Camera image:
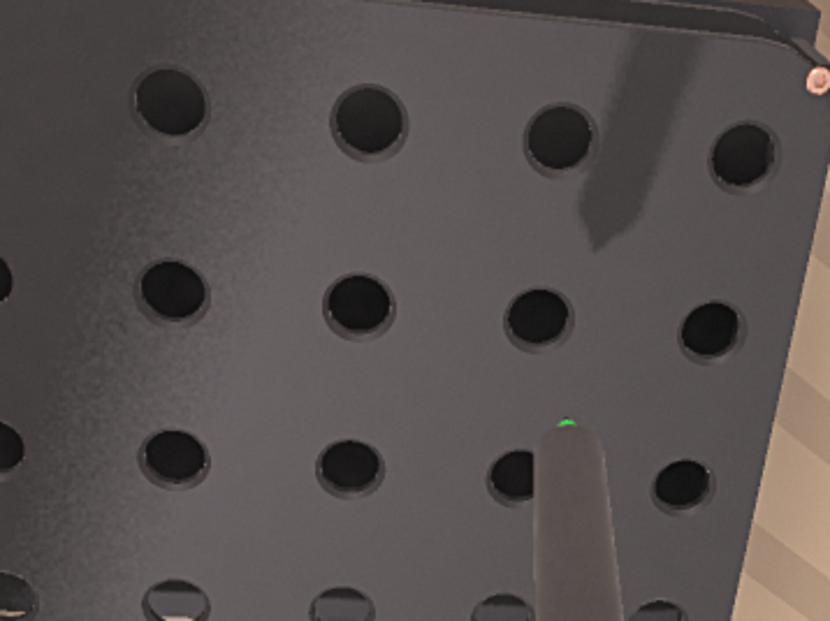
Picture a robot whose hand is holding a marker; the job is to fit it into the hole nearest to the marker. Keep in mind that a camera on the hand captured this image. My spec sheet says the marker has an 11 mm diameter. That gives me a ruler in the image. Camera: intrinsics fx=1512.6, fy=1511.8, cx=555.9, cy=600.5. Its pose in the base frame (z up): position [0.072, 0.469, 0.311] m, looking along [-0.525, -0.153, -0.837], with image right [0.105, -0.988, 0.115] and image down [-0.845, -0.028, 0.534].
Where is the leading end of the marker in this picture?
[566, 420]
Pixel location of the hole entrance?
[539, 320]
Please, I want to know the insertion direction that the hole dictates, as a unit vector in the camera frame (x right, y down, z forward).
[-0.11, -0.53, 0.84]
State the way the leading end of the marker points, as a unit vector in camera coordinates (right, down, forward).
[-0.02, -0.46, 0.89]
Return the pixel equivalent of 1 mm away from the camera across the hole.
5.0
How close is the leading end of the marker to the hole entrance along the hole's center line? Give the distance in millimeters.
39.4 mm
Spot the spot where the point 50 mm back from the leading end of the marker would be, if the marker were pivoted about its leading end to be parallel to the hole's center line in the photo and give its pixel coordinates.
[609, 577]
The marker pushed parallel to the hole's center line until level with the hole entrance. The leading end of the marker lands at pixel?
[541, 329]
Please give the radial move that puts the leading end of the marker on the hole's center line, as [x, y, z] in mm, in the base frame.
[1.8, 0.6, 0.0]
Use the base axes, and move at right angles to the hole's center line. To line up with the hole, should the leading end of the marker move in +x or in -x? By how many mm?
+x, 1.8 mm
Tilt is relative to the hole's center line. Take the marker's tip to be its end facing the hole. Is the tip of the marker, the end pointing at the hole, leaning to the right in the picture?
Yes
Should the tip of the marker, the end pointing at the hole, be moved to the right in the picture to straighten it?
No
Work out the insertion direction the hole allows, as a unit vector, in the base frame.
[0.00, 0.00, -1.00]
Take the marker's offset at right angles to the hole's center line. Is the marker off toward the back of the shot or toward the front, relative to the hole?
Toward the back
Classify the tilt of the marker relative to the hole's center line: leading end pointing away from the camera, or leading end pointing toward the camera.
Away
